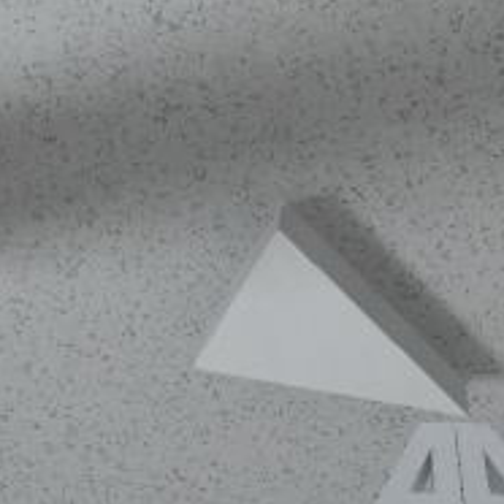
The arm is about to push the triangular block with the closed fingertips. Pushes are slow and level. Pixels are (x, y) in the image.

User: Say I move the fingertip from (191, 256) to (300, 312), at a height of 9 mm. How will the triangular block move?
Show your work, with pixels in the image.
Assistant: In the image, it goes mostly right.
The center of mass is at (316, 322).
The push's line passes through the center of mass.
Pushing right, through the center of mass, slides it with almost no turn.
Answer: It slides along with almost no turn.
